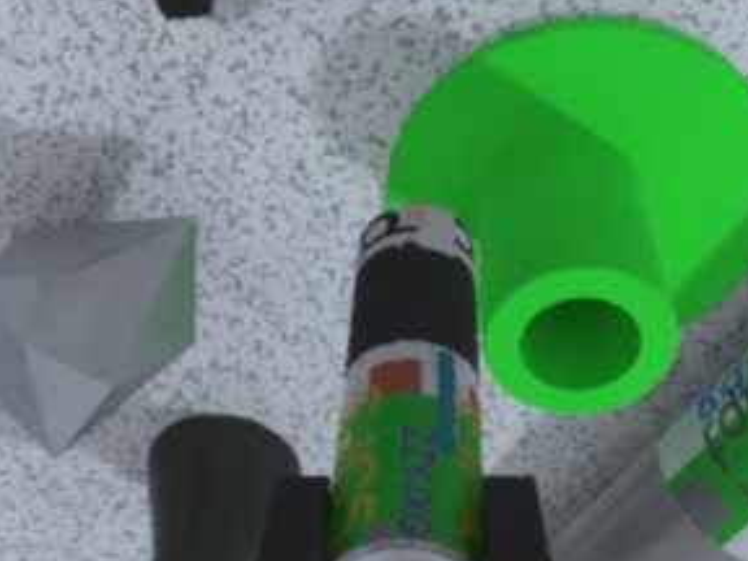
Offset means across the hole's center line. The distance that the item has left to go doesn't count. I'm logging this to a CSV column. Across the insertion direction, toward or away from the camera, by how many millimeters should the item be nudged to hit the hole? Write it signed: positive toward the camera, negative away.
-19.0
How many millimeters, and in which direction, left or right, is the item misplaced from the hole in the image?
20.0 mm, left
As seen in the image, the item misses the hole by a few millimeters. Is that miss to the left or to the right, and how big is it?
To the left, 20.0 mm
